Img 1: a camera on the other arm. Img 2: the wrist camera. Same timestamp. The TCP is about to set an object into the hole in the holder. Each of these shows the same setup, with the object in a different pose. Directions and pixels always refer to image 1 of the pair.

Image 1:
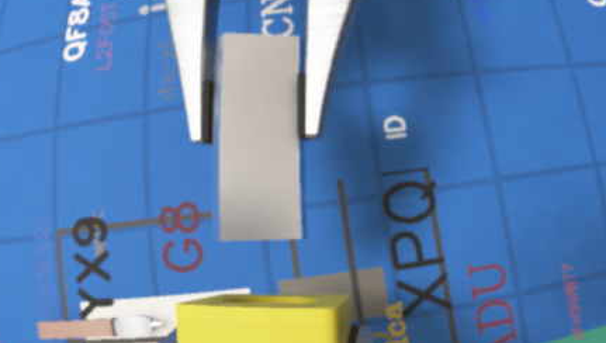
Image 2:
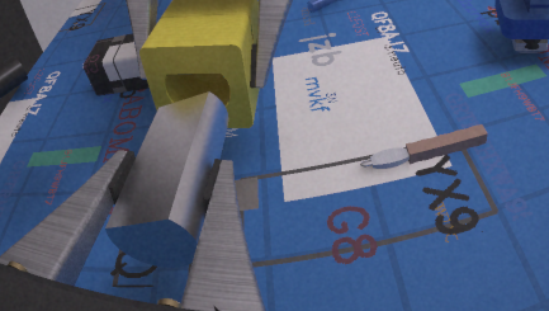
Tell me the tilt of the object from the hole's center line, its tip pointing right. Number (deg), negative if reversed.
2
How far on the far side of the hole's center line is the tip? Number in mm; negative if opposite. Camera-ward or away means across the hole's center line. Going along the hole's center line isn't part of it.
-0.3
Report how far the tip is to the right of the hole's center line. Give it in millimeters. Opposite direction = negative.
-2.7
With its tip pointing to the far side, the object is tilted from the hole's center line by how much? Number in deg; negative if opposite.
3
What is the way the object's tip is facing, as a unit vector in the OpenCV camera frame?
[0.06, 0.99, -0.14]

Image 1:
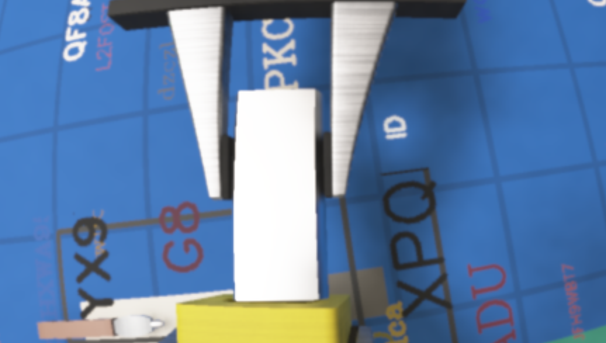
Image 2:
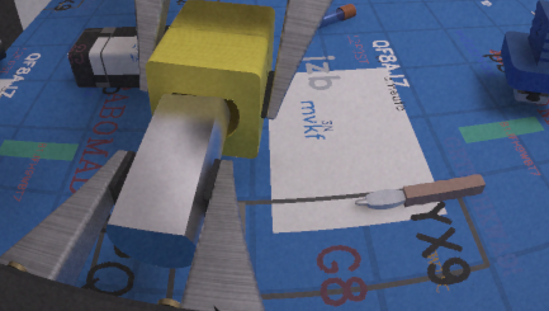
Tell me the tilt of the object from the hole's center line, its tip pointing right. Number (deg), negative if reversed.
1
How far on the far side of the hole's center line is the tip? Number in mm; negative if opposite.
-1.6
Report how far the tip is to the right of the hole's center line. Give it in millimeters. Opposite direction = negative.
2.8
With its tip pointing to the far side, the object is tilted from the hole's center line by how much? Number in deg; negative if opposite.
-2
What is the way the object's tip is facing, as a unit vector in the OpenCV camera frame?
[0.06, 0.97, -0.23]

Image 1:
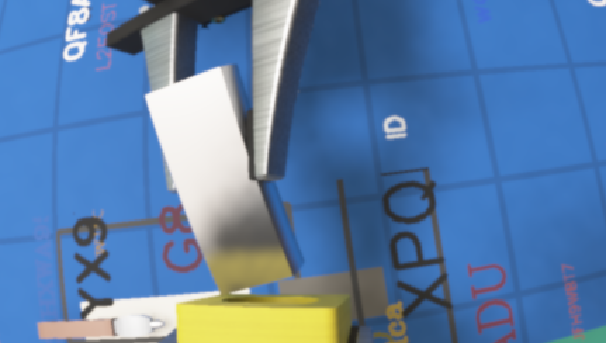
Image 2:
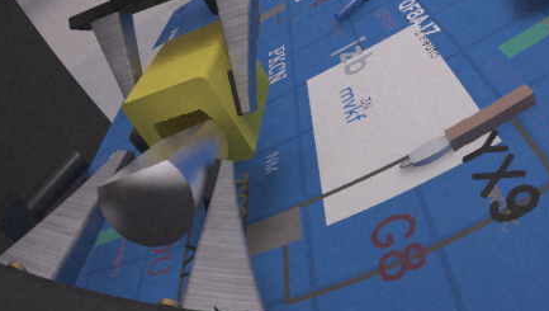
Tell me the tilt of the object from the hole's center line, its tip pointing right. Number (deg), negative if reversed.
20
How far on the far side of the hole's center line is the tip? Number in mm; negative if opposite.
4.0
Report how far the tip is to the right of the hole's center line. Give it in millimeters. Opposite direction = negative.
-2.6
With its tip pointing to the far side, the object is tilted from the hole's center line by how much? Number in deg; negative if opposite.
20
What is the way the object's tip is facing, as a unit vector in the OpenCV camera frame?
[0.27, 0.94, 0.23]

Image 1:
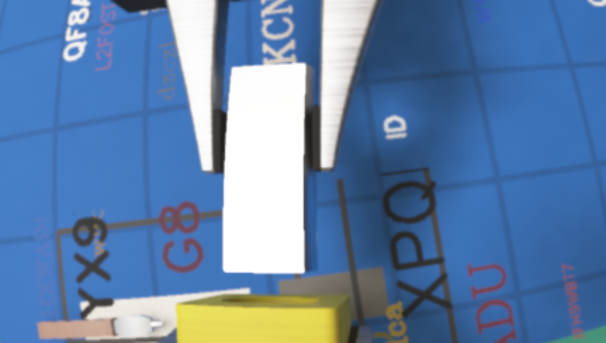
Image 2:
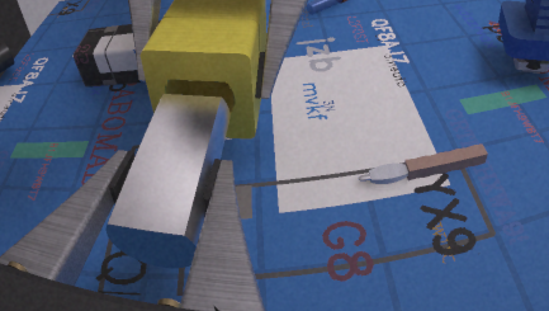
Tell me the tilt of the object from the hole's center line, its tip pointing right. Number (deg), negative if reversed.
0
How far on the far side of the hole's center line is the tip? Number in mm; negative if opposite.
0.0
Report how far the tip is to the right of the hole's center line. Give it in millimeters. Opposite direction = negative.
0.0
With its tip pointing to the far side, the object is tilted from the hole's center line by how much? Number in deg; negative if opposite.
0
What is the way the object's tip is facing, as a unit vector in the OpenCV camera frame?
[0.04, 0.98, -0.20]
